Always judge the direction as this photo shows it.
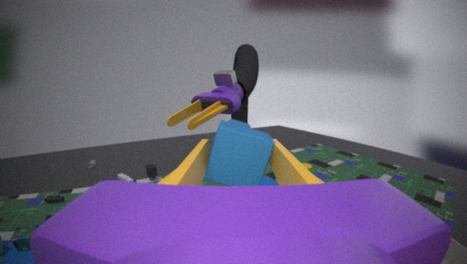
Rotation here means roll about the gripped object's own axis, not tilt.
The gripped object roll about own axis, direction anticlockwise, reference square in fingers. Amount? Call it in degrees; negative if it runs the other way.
-17
